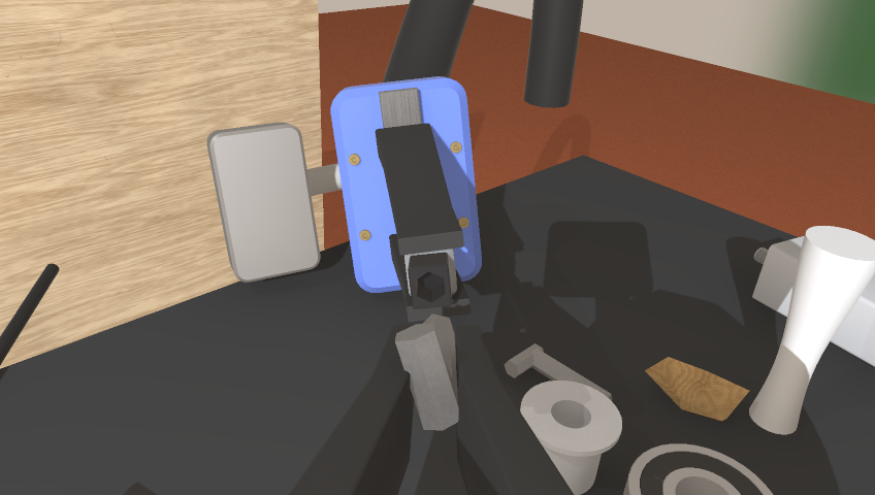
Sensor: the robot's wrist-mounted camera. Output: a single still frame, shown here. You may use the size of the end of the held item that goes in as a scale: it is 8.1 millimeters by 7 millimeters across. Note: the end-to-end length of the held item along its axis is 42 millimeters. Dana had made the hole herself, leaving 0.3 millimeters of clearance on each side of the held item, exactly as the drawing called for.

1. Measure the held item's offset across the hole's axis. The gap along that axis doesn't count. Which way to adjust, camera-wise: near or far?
Near.
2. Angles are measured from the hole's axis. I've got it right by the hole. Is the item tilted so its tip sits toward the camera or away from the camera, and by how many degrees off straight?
Tip away from the camera, 4.2°
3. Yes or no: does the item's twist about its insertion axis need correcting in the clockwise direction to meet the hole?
Yes
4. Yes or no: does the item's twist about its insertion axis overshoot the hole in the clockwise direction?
No
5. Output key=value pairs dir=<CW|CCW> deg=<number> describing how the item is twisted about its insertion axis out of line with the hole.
dir=CCW deg=10.4
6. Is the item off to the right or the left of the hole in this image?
The right
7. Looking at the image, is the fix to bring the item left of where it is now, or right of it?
The fix is to bring it left.
